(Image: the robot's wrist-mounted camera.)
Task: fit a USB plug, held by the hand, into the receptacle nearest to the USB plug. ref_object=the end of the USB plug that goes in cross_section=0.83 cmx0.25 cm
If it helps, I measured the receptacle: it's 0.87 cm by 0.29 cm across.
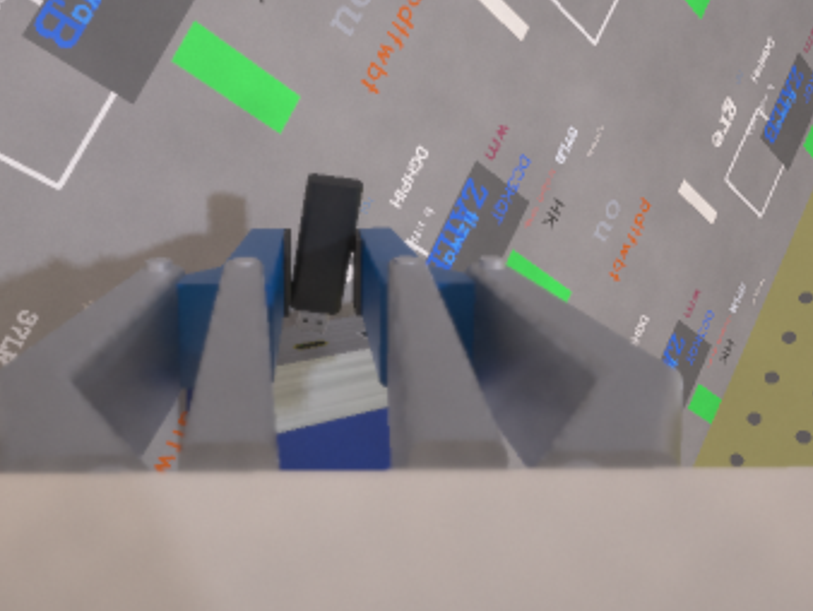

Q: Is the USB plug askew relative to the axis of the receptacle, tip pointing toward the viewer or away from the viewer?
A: away

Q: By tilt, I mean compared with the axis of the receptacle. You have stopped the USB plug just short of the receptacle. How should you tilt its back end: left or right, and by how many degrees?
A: Left, 8°

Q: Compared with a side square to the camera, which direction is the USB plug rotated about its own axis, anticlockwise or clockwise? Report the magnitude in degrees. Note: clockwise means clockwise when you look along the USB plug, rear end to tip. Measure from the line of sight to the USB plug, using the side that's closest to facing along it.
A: Hard to tell from this view: somewhere between 1 deg clockwise and 35 deg anticlockwise. A closer look or another angle would help.

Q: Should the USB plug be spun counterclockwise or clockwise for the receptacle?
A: Counterclockwise

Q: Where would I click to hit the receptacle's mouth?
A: (310, 345)

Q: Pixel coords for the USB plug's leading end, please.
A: (310, 329)

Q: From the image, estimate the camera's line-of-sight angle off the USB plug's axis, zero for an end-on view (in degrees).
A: 55 deg

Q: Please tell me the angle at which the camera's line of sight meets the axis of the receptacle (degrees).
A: 71 deg

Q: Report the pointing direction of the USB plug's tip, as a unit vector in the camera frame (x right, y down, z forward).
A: [-0.14, 0.89, 0.43]

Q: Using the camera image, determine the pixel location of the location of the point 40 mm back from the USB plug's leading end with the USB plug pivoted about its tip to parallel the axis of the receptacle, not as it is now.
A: (309, 177)
